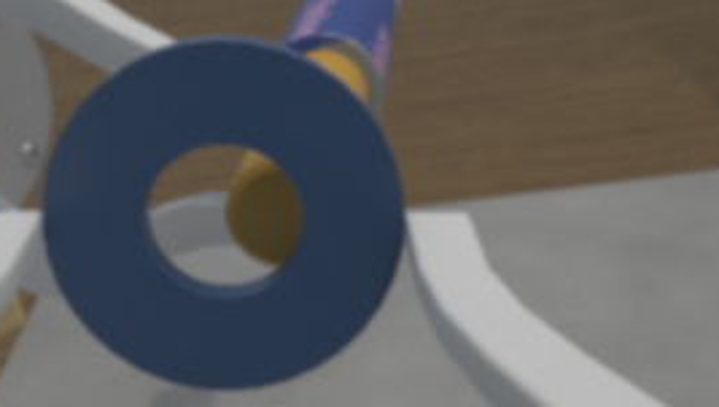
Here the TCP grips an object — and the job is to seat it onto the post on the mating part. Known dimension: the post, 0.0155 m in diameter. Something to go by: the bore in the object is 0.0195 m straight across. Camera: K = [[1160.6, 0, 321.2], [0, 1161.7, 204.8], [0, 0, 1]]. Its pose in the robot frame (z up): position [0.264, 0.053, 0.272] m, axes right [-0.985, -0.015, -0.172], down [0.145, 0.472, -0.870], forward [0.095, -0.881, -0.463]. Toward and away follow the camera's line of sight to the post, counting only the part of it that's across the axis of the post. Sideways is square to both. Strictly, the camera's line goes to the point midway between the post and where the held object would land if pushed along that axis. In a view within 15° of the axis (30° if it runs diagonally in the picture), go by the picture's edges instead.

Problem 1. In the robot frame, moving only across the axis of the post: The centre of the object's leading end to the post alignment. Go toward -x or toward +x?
-x

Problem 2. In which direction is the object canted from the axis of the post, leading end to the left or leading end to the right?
left

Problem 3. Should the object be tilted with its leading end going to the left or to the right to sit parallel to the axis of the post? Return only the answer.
right

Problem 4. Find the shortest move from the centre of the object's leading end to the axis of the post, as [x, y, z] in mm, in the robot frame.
[-6.3, 0.7, -3.0]

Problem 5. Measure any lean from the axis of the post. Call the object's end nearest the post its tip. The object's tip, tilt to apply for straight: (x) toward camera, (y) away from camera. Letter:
x

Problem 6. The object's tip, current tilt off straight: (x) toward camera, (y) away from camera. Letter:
y

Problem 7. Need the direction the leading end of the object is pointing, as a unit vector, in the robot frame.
[0.07, -0.97, -0.22]
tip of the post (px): [282, 218]
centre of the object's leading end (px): [226, 211]
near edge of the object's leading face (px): [287, 47]
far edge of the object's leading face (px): [169, 365]
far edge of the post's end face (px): [266, 260]
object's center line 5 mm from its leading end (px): [223, 223]
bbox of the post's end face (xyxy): [233, 171, 332, 264]
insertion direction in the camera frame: [0.09, -0.36, 0.93]
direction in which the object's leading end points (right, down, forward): [-0.01, -0.26, 0.96]
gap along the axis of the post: 3.2 mm
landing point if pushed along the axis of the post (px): [230, 202]
